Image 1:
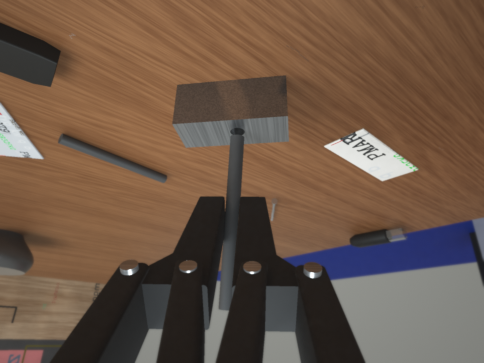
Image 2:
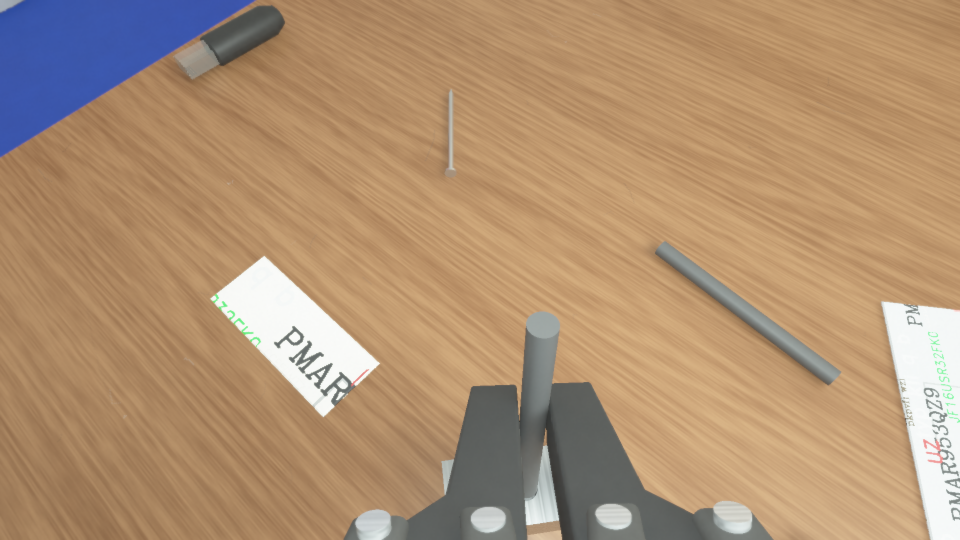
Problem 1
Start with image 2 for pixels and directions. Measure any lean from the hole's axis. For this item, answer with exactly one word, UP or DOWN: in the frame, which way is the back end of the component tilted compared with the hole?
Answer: UP
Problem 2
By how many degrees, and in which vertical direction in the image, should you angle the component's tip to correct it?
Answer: 12° up
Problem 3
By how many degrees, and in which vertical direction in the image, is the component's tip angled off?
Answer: 12° down
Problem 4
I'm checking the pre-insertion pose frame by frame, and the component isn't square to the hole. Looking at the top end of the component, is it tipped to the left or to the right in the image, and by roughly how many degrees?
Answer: To the right, about 2°
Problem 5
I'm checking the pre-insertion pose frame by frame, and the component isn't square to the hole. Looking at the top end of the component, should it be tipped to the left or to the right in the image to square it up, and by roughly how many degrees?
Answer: To the left, about 2°
